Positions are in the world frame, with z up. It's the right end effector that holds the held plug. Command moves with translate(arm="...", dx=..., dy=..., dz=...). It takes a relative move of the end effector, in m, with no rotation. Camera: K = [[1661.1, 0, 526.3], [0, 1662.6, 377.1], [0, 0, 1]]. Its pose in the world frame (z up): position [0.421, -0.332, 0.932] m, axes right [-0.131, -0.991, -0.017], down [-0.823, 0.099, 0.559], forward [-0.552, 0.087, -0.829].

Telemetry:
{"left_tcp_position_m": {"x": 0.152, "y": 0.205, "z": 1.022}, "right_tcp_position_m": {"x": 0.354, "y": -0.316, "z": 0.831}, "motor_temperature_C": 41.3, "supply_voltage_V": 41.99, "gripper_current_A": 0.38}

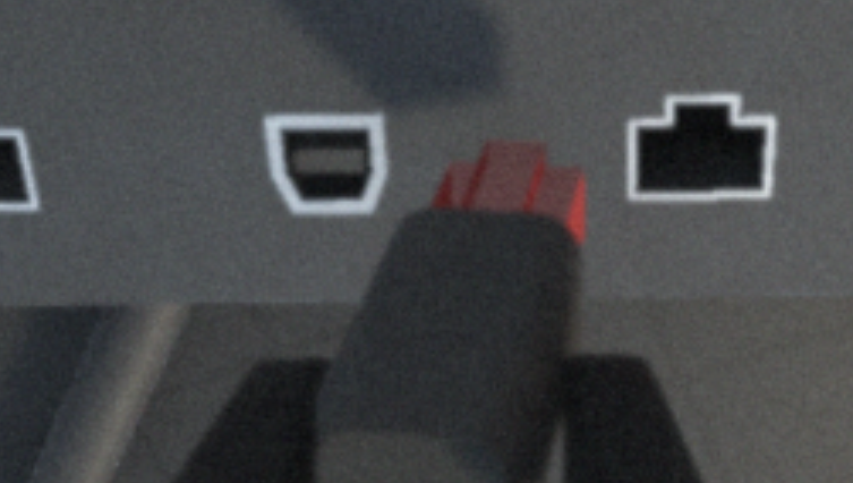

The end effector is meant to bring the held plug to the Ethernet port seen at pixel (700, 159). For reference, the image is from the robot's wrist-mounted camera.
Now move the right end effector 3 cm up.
translate(arm="right", dx=0.000, dy=0.000, dz=0.030)
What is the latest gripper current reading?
0.38 A
